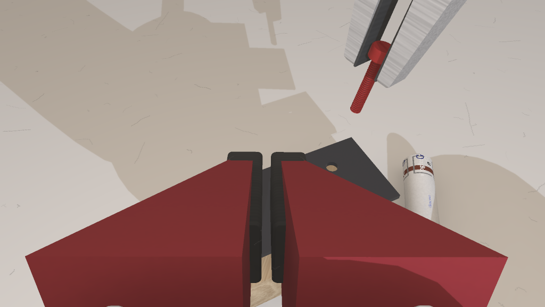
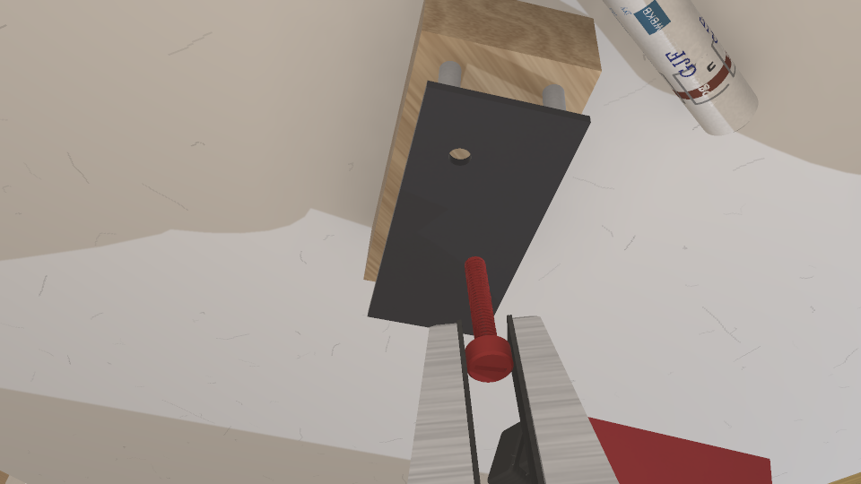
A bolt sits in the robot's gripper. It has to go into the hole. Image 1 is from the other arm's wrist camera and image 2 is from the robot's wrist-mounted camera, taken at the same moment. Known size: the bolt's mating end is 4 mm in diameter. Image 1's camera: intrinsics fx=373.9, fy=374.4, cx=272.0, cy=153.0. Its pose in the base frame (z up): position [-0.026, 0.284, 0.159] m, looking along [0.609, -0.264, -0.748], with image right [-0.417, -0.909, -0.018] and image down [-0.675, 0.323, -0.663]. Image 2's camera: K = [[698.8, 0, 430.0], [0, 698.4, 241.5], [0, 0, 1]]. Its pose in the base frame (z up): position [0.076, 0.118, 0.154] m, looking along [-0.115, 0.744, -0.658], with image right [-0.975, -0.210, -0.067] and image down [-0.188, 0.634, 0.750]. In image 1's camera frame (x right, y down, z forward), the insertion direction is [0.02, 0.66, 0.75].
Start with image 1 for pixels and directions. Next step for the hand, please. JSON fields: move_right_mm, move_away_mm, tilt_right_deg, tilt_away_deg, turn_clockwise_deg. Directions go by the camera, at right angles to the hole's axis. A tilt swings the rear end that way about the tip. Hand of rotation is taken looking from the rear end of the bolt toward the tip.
{"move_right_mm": -4.9, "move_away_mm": 0.3, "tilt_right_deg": -11, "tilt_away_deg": -3, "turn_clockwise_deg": 0}
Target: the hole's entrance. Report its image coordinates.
(332, 166)
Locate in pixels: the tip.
(355, 110)
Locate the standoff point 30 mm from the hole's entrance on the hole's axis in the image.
(340, 113)
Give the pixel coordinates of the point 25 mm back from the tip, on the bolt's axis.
(383, 48)
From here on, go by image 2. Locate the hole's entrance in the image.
(459, 157)
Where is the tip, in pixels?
(474, 263)
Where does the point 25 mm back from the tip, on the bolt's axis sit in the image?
(489, 365)
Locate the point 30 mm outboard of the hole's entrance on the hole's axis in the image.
(453, 260)
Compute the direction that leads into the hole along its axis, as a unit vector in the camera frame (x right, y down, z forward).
[0.07, -0.75, 0.66]
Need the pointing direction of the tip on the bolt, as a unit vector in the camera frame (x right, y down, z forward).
[-0.05, -0.63, 0.77]
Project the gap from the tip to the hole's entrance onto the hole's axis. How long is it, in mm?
33.0 mm
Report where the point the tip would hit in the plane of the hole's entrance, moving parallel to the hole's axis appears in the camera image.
(478, 148)
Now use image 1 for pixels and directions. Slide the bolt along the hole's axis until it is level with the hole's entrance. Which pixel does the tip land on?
(343, 169)
